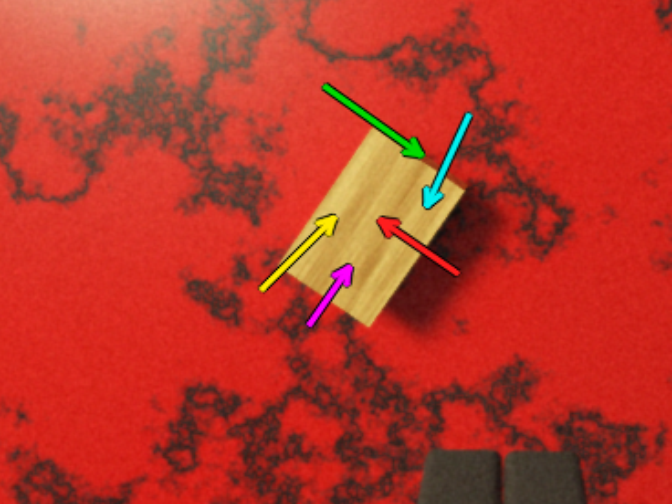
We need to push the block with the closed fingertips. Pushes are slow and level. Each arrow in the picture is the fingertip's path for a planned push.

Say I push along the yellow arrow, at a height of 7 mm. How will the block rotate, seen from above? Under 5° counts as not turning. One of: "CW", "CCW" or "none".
CW
